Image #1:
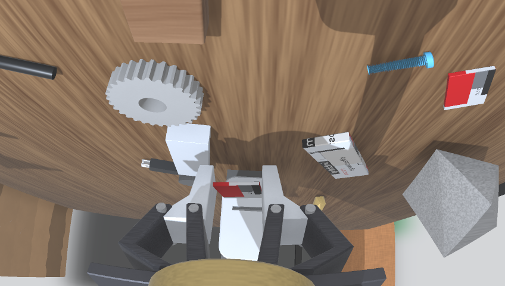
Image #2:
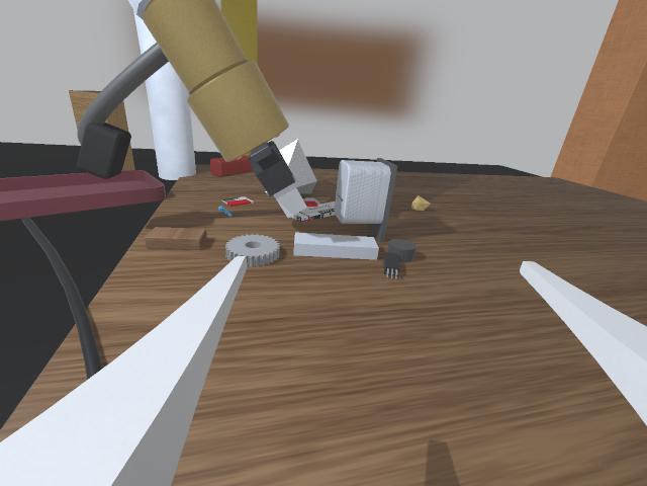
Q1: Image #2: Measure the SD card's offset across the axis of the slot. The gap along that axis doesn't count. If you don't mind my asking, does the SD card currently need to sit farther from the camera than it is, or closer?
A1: farther

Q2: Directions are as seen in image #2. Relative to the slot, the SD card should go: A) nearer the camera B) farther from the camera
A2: B

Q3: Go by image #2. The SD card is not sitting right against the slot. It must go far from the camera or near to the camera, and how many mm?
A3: Far from the camera, by 2.7 mm.

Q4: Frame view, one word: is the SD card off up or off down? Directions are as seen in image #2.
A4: down

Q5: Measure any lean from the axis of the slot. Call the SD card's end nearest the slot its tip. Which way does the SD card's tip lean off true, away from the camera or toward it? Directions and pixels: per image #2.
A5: Away

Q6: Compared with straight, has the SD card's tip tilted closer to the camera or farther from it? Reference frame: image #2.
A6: Farther from the camera.
